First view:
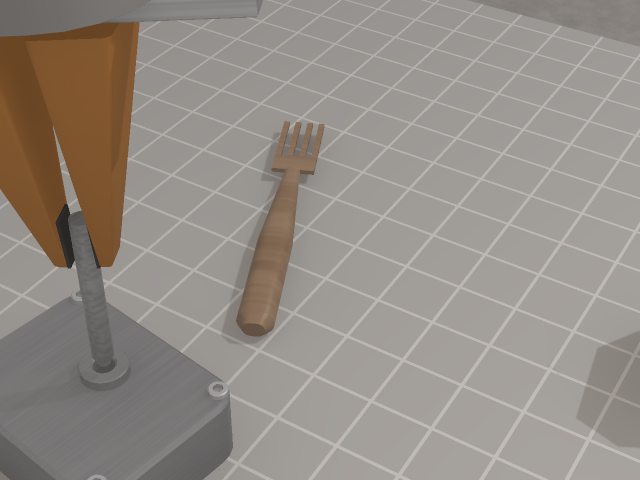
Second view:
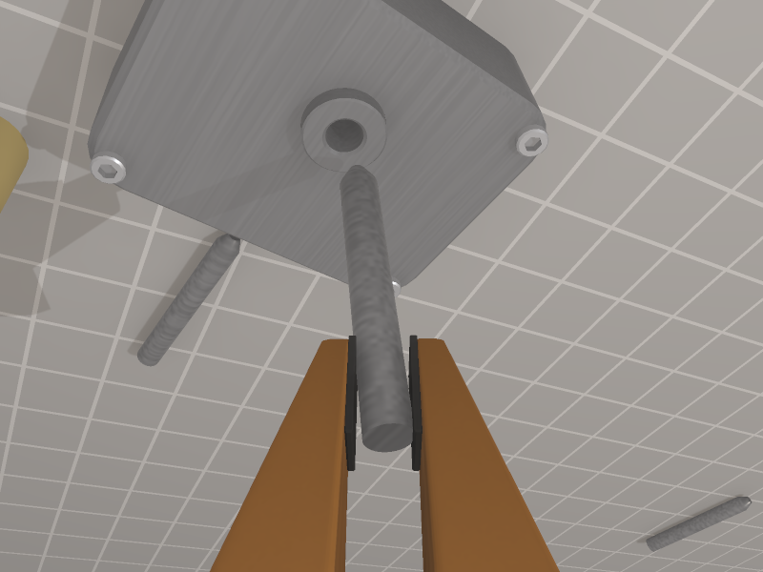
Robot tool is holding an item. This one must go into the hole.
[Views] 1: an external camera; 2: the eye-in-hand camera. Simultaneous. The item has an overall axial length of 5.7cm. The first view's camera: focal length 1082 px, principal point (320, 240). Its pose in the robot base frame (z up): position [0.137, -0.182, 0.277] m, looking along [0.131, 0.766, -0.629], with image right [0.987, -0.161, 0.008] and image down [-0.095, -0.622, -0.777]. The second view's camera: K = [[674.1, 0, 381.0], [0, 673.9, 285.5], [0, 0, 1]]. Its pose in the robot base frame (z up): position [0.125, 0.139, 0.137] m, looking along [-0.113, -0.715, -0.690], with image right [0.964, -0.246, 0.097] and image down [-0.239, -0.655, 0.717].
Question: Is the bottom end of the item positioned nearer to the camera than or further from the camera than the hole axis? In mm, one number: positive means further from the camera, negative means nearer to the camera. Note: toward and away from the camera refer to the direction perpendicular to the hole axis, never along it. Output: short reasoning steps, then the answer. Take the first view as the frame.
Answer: The first view: tip at (104, 363), hole at (103, 363)
The second view: tip at (357, 171), hole at (344, 137)
Let g be the gap along the axis, d the offset away from the first view's camera, and s the offset to the right in the first view
s ≈ 0.2 mm
In the first view it looks 0.1 mm out along the axis: 0.71 g + 0.7 d = 0.1
In the second view it looks 6.4 mm out along the axis: 0.55 g - 0.79 d - 0.25 s = 6.4
Solving: g = 4.9 mm, d = -4.8 mm
=> -4.8

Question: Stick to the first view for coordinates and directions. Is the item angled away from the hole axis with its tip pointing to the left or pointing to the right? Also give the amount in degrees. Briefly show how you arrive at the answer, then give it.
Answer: Tip at (104, 363)
50 mm back along its center line: (83, 238)
If it were straight, that would be at (83, 238)
The difference has a component of 0.0 px to the right
At about 3.61 px/mm, that's 0.0 / 3.61 = 0.0 mm
Its tail end leans asin(0.0 / 50) = 0° that way
=> 0°
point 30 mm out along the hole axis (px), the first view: (92, 293)
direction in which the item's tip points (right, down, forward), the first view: [-0.01, 0.78, 0.63]
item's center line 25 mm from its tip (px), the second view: (368, 264)
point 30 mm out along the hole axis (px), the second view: (355, 245)
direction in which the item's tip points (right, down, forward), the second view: [-0.10, -0.72, 0.69]
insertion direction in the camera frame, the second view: [-0.10, -0.72, 0.69]
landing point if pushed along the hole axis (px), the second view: (355, 156)
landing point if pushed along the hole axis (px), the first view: (106, 374)

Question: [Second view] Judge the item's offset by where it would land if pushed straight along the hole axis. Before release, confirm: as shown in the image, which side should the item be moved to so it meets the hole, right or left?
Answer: Left

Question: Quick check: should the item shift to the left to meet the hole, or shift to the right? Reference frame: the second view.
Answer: It should shift to the left.
